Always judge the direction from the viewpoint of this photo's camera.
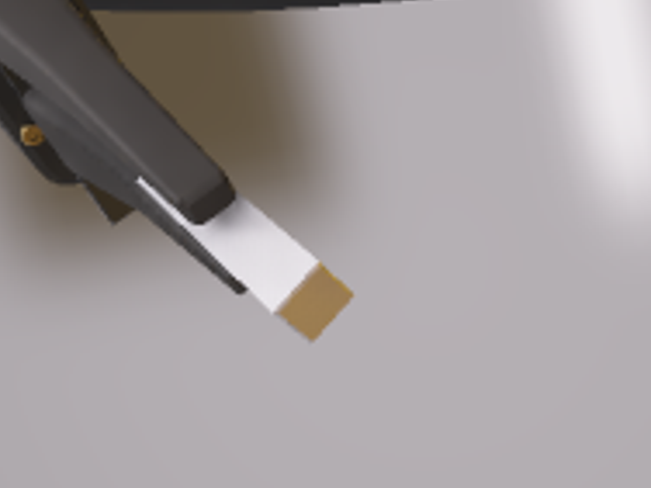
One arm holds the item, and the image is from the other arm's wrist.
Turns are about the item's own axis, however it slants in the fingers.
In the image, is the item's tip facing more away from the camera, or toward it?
Toward
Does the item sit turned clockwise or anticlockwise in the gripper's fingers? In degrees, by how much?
Anticlockwise, 14°
